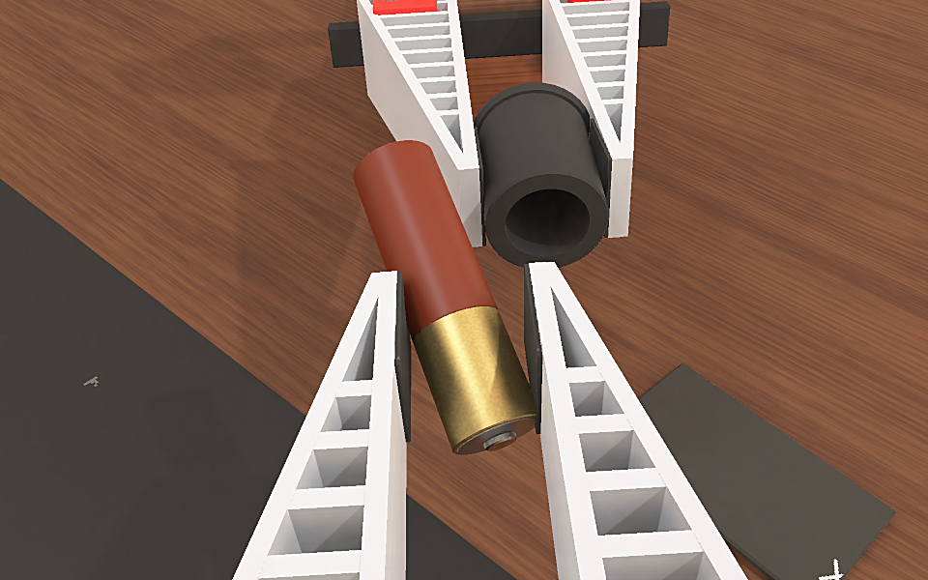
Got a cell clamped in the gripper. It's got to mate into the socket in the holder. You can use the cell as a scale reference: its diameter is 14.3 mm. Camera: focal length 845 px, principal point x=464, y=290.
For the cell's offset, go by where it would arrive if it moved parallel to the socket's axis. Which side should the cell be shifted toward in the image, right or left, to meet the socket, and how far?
Right, 26.6 mm

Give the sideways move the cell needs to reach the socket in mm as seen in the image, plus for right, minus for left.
+26.6 mm

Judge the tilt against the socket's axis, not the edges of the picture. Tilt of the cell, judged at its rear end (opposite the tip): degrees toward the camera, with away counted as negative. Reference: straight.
-25°

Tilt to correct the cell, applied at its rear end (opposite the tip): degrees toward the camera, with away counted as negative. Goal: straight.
25°

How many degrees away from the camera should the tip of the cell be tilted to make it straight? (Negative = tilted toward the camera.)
25°

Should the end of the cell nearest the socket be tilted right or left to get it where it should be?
right

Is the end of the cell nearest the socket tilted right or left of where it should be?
left

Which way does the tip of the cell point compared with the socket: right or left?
Left

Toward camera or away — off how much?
18.1 mm toward the camera.

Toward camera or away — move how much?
18.1 mm away from the camera.
